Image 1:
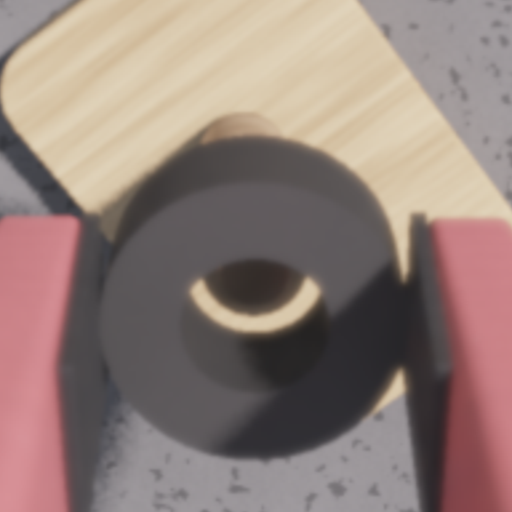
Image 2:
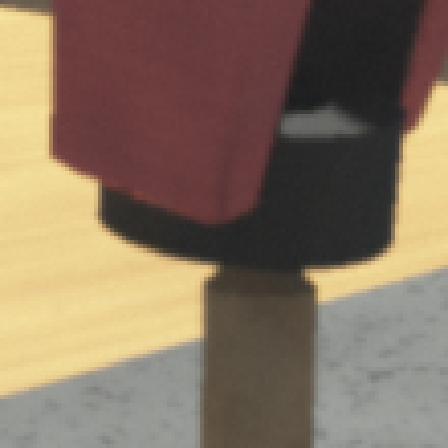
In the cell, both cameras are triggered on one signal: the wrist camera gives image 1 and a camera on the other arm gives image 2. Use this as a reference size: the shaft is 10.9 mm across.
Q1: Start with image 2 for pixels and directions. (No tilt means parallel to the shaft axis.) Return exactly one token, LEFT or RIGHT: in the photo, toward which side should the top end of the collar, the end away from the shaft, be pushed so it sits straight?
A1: LEFT
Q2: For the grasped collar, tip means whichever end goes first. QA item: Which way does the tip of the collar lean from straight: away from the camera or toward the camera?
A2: The tip leans 4° away from the camera.
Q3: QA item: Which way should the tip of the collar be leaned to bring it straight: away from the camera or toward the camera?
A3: The tip should be leaned 4° toward the camera.
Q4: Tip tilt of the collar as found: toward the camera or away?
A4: As found, the tip is tilted 4° away from the camera.
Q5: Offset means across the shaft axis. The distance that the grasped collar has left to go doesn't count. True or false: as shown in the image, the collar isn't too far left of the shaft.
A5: False
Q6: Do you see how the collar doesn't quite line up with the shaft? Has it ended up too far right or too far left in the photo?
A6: It's ended up too far left.
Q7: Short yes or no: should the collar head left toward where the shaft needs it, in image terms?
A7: No
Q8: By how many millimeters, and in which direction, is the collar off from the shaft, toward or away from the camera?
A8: 0.6 mm away from the camera
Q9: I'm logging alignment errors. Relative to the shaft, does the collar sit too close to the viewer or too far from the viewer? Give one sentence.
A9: It sits too far from the viewer.
